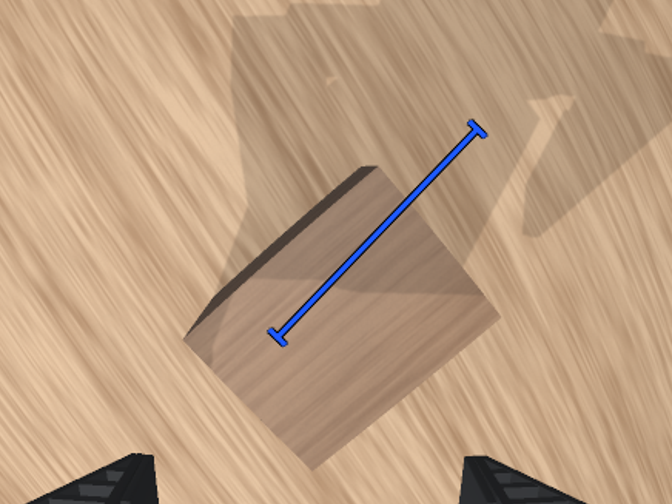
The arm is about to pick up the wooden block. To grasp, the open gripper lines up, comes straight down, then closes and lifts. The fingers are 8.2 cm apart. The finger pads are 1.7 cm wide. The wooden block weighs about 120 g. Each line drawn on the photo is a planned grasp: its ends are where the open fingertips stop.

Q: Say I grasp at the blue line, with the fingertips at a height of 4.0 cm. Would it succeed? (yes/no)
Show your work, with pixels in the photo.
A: Open fingertips: (277, 337) and (477, 129)
Way in: a finger hits the wooden block at (292, 377).
Answer: no
